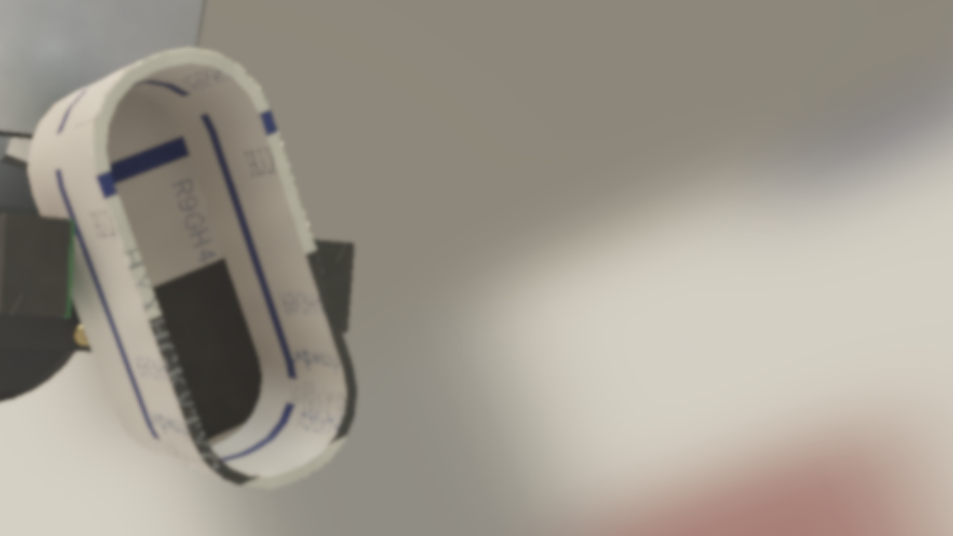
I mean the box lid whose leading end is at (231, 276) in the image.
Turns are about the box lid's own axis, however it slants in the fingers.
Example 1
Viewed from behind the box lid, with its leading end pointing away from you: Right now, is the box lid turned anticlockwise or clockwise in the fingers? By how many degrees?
Clockwise, 25 degrees

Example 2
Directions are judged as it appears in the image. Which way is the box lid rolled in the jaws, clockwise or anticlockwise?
Anticlockwise
